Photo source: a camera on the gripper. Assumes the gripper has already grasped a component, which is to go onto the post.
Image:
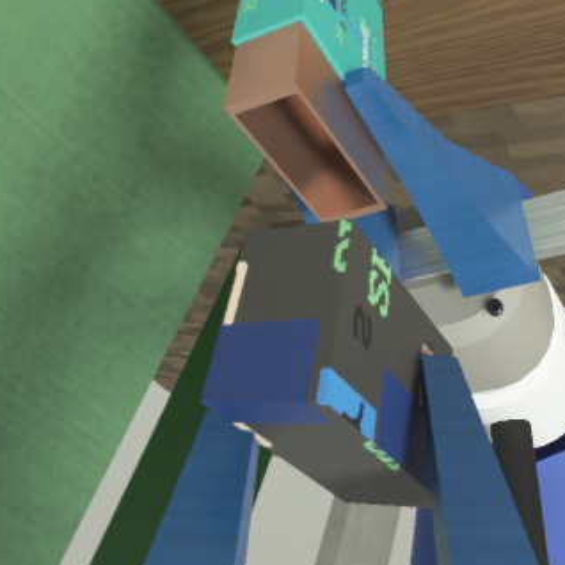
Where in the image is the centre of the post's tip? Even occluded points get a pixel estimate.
[311, 161]

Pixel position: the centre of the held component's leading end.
[358, 293]

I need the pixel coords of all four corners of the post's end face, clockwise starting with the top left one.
[223, 107], [295, 82], [387, 208], [324, 226]

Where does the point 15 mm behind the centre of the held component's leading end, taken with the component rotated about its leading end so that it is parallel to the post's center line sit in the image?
[358, 373]

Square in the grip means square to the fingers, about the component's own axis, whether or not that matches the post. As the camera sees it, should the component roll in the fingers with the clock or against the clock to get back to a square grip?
with the clock

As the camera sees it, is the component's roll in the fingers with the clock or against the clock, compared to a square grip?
against the clock

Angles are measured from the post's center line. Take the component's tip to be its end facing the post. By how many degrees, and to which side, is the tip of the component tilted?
7° to the right

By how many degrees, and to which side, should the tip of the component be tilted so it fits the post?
7° to the left

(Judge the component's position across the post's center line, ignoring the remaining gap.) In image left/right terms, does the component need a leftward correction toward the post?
Yes

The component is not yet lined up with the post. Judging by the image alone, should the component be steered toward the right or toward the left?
Toward the left

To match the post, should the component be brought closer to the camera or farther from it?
Closer

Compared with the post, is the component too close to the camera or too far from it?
Too far

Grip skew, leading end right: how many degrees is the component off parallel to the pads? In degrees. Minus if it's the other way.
7

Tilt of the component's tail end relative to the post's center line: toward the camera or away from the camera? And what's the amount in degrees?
4° away

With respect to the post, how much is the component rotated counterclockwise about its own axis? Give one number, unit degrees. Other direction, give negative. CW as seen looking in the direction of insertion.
-1

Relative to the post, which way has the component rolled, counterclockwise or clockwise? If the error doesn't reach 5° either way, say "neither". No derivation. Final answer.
neither

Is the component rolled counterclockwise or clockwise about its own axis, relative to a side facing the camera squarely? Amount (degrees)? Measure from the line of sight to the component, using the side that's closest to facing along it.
28° counterclockwise

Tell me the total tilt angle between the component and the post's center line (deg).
8
